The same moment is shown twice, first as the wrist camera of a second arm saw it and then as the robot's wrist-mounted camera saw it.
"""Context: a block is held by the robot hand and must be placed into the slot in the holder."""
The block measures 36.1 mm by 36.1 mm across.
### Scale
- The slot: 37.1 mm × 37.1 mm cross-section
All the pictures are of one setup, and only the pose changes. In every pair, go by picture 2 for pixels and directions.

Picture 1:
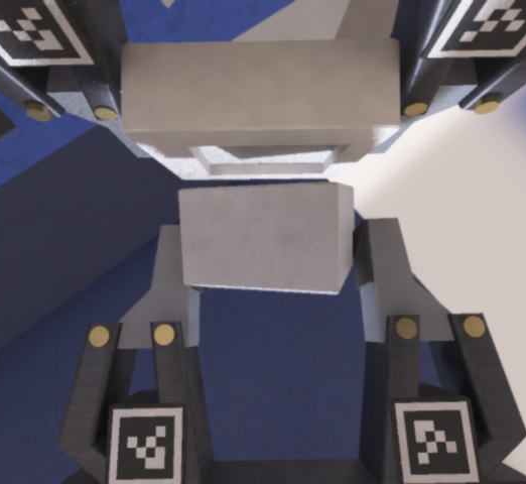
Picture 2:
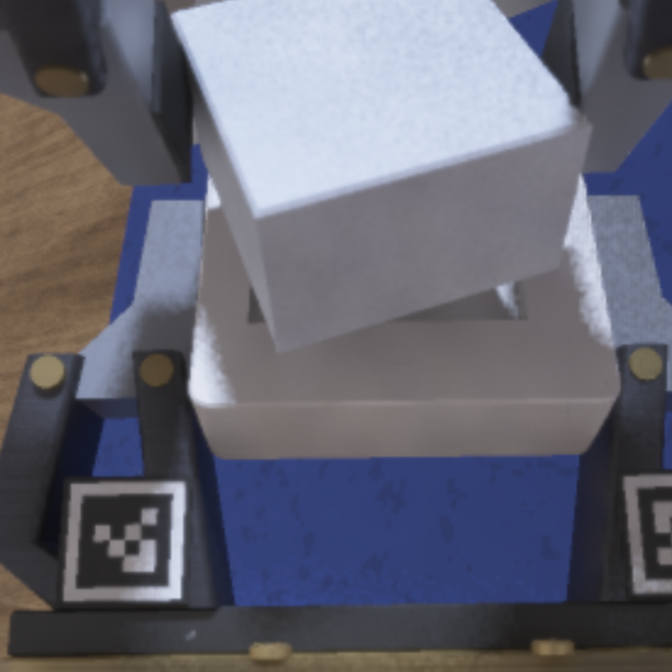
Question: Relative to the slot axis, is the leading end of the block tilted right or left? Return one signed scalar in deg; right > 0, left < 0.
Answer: 2
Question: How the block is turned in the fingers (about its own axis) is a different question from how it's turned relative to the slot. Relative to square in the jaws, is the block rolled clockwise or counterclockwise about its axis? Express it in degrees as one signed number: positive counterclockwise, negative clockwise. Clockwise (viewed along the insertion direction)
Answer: 19
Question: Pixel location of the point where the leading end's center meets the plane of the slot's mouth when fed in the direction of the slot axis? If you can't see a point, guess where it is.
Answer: [369, 248]

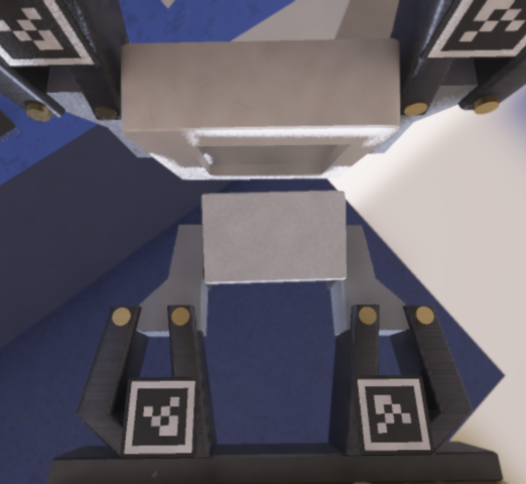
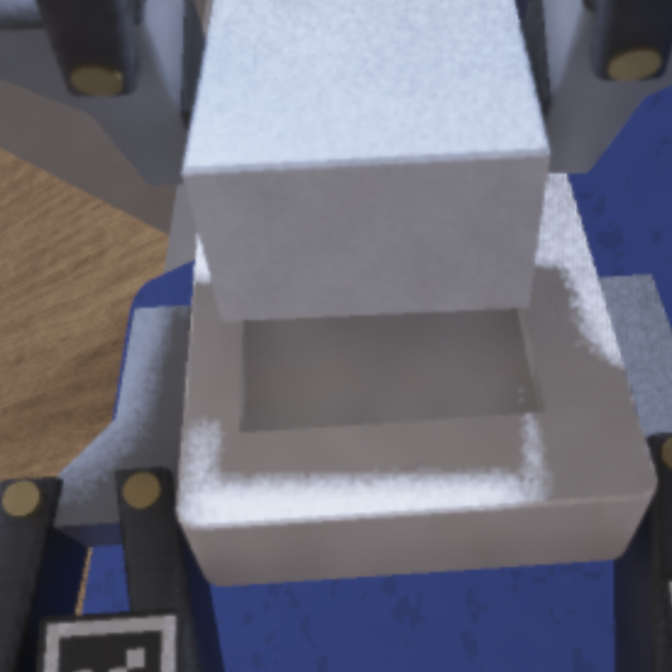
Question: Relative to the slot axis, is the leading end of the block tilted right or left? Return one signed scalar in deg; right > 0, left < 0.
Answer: 1
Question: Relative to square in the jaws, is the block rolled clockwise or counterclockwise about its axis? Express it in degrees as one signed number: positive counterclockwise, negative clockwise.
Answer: 0
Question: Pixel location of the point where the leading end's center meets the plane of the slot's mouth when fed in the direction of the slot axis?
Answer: [373, 261]

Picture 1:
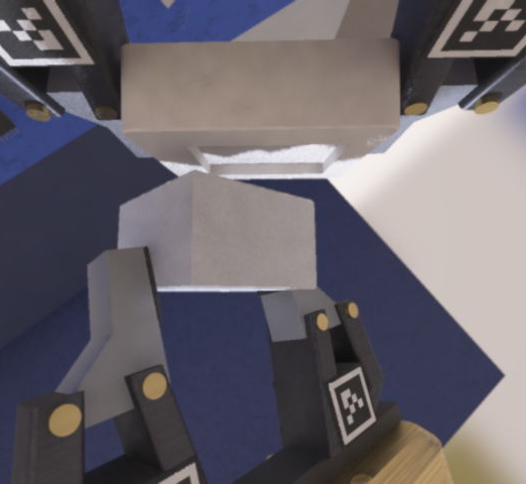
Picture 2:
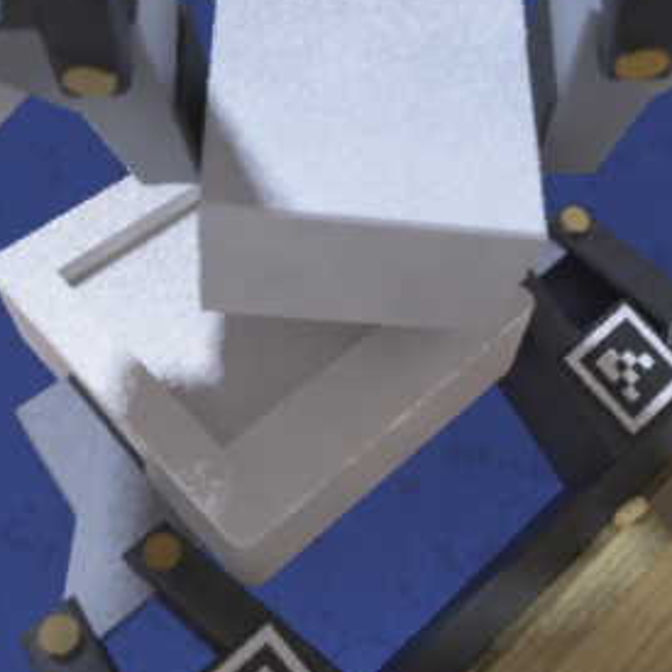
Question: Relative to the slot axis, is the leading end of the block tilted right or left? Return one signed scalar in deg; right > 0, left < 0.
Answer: -6
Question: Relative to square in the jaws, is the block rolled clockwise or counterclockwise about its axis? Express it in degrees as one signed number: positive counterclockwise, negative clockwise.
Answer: -1
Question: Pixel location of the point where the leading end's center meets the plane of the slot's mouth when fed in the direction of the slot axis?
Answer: [344, 256]
